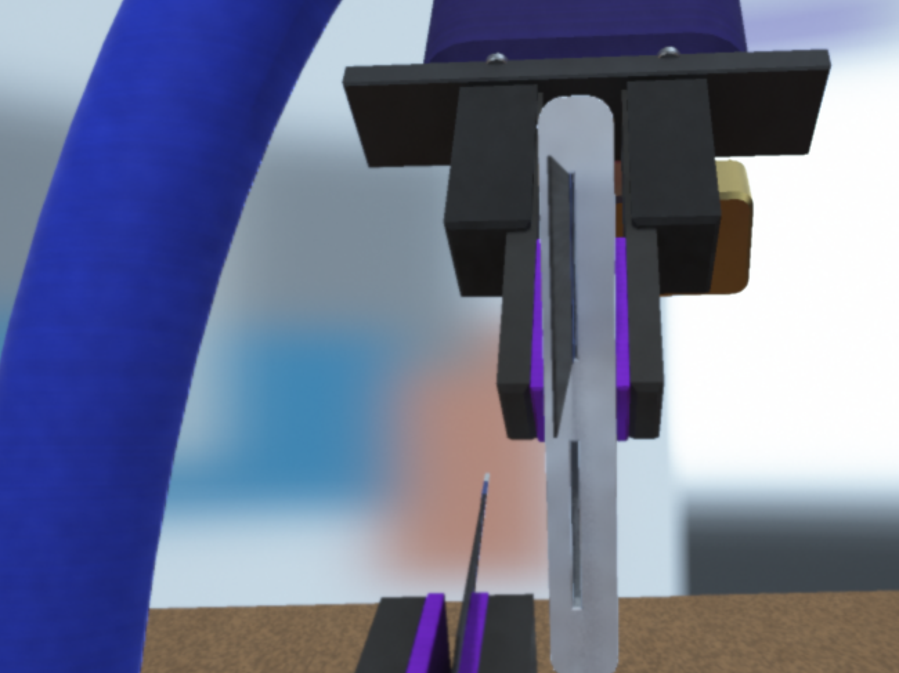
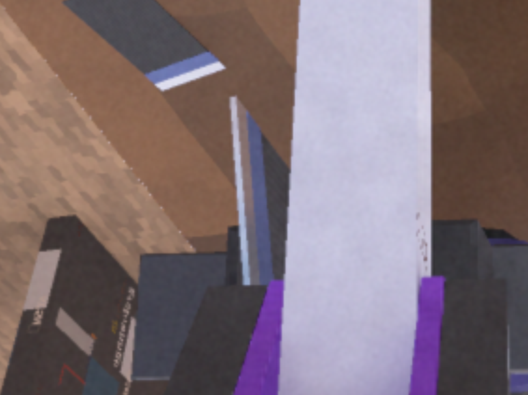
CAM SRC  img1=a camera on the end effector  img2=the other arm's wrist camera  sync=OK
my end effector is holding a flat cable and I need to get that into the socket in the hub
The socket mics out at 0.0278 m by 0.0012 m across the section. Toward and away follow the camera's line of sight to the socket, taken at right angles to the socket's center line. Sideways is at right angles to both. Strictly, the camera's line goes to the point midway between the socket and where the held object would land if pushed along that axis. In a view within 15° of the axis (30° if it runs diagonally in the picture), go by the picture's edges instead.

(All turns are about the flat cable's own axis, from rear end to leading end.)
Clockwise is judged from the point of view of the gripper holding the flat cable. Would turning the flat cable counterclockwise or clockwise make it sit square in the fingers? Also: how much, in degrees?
Counterclockwise, 9°

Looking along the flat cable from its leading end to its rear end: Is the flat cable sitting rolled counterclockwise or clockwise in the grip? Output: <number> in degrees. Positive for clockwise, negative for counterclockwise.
-9

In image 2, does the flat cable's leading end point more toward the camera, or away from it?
Toward
